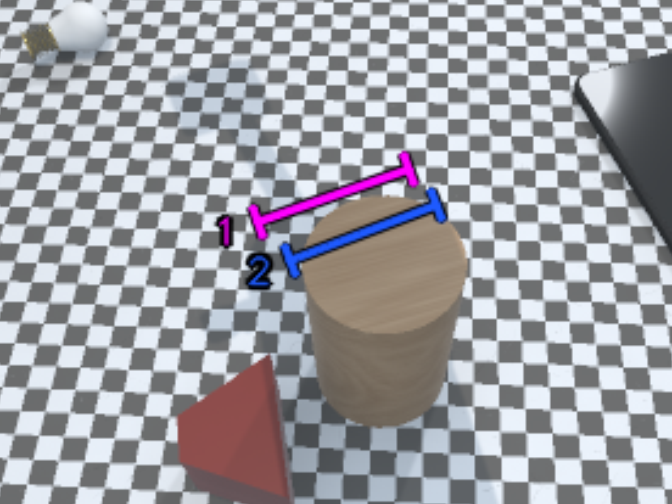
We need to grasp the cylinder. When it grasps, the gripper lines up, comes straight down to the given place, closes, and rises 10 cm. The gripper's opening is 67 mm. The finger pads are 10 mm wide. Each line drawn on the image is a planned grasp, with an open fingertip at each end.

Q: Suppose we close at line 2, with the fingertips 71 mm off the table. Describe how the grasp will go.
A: A finger catches its edge, and pushes it aside.
